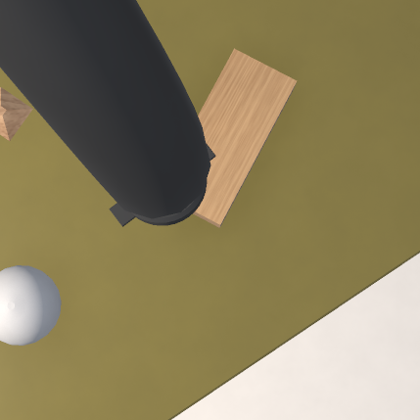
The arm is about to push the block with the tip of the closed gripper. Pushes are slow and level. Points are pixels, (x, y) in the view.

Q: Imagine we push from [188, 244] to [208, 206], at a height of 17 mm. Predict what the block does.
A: It slides along with almost no turn.
